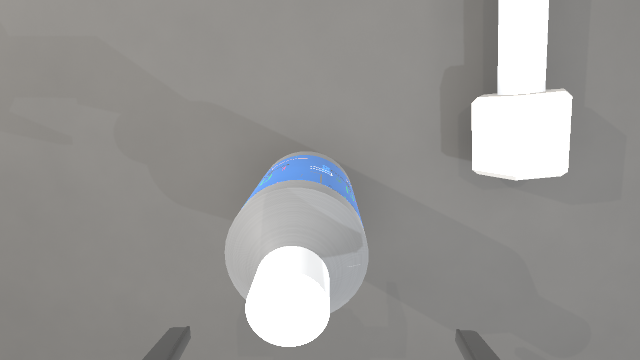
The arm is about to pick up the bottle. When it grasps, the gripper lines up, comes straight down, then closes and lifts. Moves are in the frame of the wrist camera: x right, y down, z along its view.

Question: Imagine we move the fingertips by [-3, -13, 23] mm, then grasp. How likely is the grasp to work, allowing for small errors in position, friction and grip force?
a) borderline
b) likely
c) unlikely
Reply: b

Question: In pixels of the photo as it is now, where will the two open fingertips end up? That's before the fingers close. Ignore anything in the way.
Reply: [203, 272] and [425, 274]

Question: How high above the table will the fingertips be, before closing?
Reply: 114 mm

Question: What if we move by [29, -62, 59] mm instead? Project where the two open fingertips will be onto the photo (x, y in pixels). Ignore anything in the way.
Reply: [294, 152] and [470, 153]

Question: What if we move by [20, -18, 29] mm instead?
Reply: [267, 255] and [479, 257]

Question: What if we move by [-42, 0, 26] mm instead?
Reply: [107, 304] and [322, 306]

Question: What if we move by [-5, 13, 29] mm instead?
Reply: [204, 335] and [415, 337]

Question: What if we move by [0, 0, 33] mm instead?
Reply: [218, 299] and [425, 301]

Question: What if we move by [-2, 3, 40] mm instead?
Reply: [218, 299] and [416, 301]

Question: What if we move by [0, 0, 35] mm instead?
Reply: [220, 296] and [423, 299]

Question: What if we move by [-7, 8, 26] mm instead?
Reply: [194, 324] and [411, 327]
